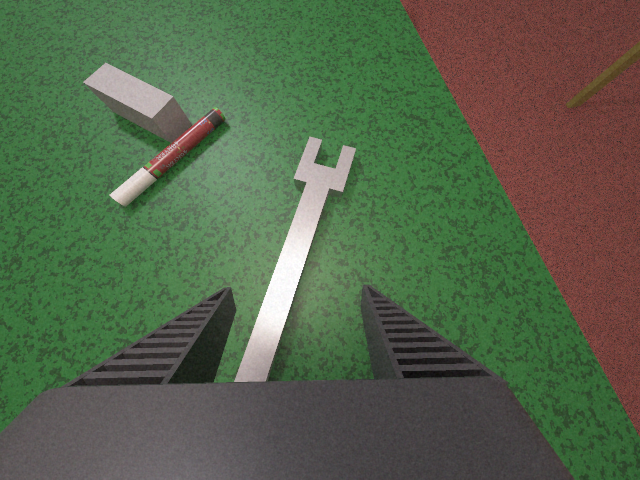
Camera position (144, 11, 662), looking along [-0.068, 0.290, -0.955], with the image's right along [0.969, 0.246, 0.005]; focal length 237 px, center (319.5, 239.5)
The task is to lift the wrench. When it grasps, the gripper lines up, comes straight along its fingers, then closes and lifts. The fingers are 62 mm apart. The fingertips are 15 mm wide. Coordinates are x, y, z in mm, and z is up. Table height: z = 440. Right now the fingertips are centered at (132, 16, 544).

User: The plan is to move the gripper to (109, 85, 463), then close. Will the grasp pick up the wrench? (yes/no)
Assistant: no

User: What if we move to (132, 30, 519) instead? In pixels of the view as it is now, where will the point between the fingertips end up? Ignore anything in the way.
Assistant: (307, 277)

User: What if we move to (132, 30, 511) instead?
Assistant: (307, 278)

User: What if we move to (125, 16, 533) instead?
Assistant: (286, 295)

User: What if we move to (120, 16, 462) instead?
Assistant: (291, 300)

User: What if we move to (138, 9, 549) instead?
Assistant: (305, 314)

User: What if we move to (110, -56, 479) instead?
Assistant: (244, 402)

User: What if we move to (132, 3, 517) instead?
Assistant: (295, 322)

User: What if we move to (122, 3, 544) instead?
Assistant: (268, 319)
